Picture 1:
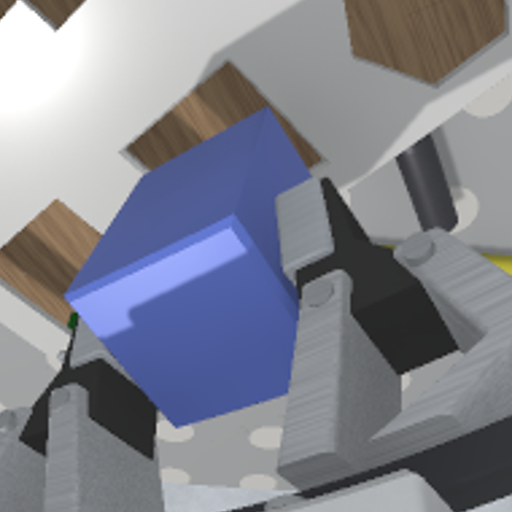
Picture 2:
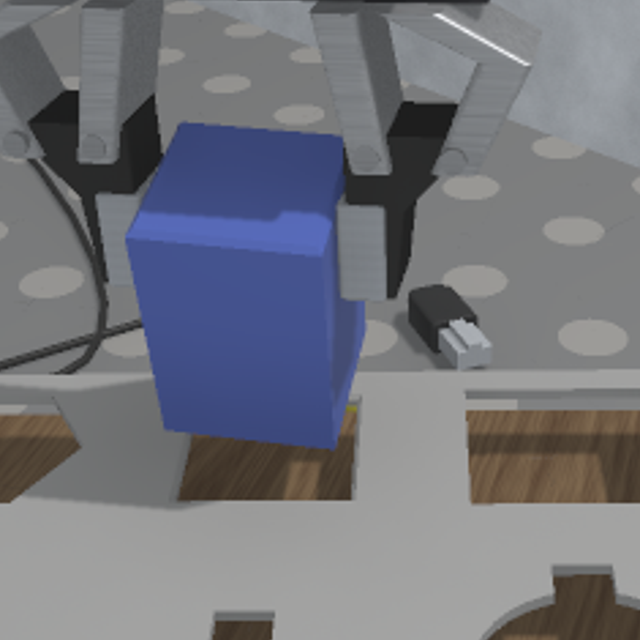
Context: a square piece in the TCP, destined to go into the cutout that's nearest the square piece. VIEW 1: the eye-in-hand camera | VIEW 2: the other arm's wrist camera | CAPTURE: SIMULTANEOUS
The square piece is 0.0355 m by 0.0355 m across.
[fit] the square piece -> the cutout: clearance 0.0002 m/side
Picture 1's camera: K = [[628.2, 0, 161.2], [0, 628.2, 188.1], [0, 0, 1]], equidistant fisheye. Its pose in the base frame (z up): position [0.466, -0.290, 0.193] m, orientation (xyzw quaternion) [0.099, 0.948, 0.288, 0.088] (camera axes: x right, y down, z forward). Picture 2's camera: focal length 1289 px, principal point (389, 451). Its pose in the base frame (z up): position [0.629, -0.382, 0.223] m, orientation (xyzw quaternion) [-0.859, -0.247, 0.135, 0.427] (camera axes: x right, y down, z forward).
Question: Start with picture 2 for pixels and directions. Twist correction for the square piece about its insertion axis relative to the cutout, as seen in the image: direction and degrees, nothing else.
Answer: counterclockwise 9°

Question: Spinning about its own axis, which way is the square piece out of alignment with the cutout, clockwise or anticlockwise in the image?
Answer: It's out clockwise.

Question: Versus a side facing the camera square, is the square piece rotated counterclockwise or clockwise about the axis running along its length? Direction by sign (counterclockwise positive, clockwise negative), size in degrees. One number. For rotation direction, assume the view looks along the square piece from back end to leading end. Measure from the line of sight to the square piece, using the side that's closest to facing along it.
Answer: -18

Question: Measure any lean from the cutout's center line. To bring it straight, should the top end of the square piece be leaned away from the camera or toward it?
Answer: Lean it 11 degrees away from the camera.

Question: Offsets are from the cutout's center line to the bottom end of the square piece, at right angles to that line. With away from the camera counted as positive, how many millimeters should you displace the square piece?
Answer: -7.3 mm

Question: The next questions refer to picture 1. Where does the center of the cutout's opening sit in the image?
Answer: (224, 157)

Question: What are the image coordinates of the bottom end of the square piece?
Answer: (243, 201)

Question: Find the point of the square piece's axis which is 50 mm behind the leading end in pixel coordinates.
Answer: (202, 335)

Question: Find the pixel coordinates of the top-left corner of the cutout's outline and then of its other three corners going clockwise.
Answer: (122, 152), (228, 62), (325, 163), (219, 237)

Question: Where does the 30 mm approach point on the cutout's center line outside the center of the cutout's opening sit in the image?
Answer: (219, 233)

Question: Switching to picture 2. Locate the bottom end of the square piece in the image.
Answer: (269, 383)

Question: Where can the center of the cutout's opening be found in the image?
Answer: (270, 444)

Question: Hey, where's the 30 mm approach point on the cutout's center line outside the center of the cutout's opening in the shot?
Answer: (258, 323)

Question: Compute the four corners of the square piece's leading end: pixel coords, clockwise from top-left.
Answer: (213, 323), (359, 338), (330, 448), (172, 430)

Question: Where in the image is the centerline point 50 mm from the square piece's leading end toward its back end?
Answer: (246, 189)

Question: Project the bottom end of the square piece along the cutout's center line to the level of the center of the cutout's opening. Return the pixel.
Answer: (273, 424)

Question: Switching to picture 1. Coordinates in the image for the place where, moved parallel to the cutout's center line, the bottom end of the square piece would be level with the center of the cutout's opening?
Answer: (244, 176)

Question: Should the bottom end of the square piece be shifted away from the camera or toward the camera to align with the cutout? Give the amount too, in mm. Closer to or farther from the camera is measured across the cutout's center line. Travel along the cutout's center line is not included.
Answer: toward, 5.3 mm

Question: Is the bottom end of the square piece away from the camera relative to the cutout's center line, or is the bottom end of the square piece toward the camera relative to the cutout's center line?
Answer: away
